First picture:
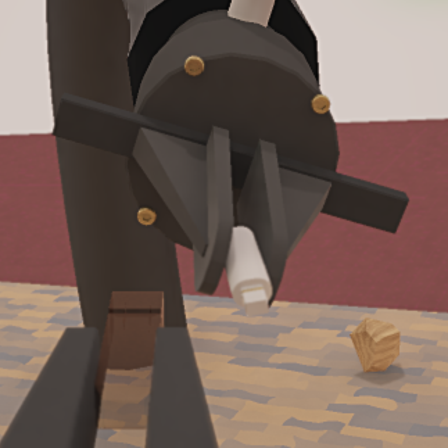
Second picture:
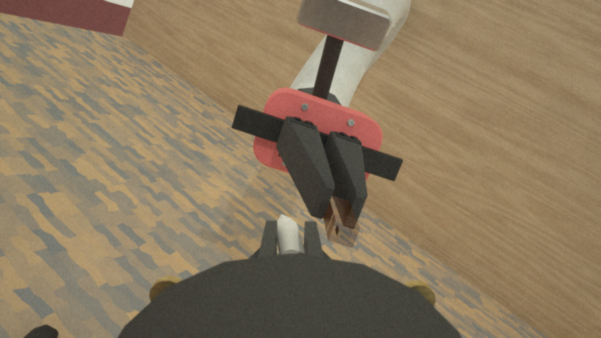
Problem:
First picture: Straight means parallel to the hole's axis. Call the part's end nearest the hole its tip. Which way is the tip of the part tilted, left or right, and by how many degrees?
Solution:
Right, 6 degrees

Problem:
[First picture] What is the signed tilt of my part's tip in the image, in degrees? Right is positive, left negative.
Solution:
6°

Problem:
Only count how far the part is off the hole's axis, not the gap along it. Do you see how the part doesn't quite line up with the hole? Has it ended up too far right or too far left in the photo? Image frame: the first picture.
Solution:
It's ended up too far right.

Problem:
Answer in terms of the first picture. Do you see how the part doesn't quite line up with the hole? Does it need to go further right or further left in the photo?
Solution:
It needs to go further left.

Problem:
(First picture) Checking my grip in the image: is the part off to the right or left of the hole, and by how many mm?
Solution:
Right, 21 mm
